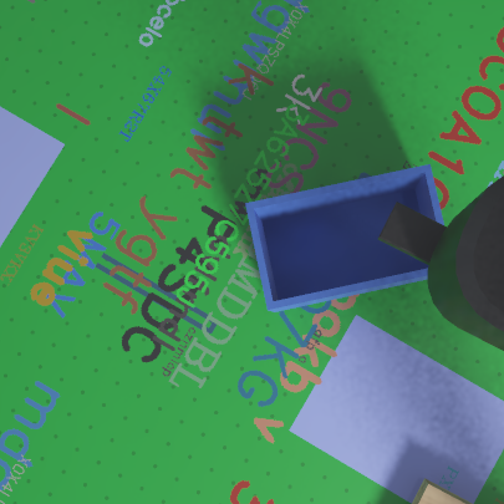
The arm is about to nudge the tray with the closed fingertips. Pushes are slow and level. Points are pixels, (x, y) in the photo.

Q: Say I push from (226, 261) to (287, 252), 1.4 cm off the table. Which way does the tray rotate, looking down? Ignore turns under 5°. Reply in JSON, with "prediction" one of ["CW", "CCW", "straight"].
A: {"prediction": "straight"}
